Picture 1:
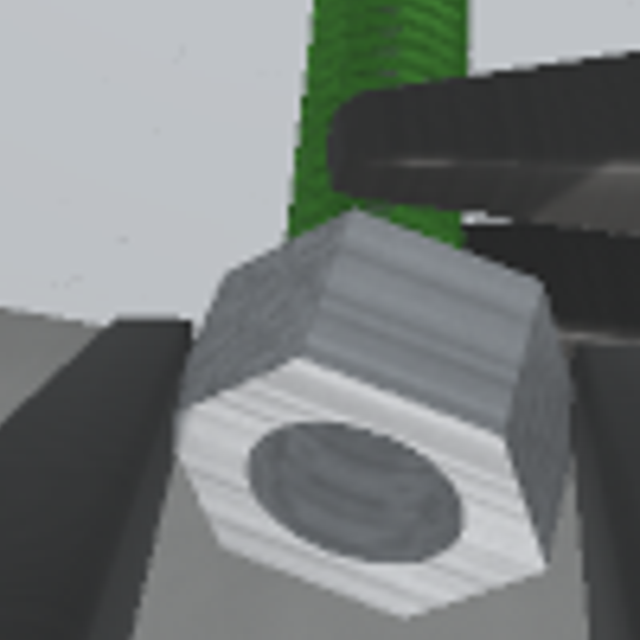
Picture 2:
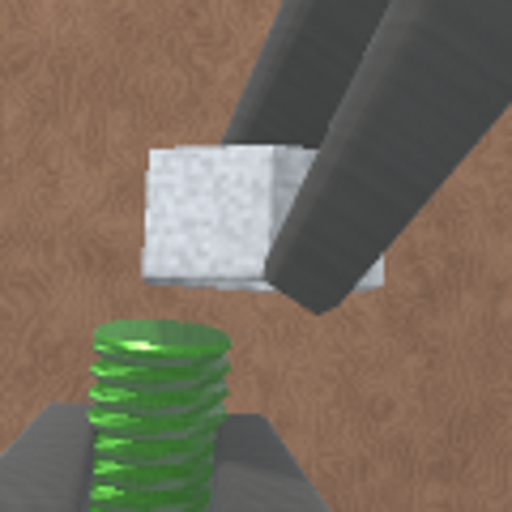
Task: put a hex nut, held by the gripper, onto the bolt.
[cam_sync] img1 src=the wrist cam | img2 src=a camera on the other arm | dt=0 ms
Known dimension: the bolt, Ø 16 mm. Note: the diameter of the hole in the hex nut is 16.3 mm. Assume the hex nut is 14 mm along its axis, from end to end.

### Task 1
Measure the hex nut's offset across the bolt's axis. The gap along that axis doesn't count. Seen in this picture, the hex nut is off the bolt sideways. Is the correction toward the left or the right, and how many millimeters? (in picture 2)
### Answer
Toward the left, 10 mm
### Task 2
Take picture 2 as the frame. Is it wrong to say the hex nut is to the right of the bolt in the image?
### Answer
No
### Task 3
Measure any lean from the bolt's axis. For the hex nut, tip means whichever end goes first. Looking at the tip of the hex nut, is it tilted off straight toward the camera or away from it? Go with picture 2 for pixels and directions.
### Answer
Toward
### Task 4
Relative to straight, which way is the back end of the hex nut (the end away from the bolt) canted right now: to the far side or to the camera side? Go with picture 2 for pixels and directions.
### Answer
Far side
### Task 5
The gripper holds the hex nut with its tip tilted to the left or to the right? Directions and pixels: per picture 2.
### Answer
The tip is tilted to the right.
